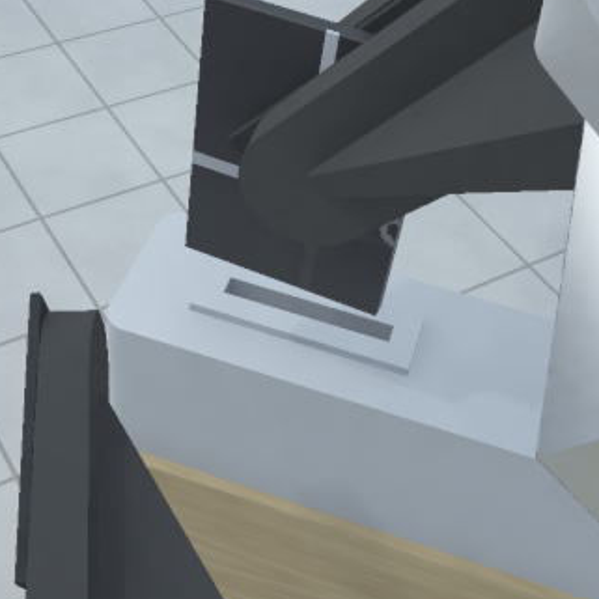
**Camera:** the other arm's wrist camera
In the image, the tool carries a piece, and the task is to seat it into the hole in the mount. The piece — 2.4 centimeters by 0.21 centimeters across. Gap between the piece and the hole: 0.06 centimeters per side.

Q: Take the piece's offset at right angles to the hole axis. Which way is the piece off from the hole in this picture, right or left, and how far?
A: Left, 4 mm

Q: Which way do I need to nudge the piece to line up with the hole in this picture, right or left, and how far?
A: Right, 4 mm

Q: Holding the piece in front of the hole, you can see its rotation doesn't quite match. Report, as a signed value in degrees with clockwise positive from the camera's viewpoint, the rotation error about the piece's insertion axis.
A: +5 degrees

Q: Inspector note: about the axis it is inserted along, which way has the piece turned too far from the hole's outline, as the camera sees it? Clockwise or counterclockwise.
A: clockwise

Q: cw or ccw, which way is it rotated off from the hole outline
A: cw

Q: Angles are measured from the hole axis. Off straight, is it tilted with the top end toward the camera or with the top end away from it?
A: Top away

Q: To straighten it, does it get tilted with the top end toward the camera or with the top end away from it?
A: Top toward

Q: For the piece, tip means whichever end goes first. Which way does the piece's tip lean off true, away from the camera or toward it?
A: Toward

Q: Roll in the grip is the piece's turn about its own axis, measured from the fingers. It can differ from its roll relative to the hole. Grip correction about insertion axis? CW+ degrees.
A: -7°

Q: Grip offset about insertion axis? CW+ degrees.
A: +7°

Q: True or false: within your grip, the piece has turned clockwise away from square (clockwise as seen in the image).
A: True

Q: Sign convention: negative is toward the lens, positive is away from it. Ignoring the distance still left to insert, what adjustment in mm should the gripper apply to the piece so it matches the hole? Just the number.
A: 19

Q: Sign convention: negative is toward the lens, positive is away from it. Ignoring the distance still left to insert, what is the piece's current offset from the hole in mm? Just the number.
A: -19
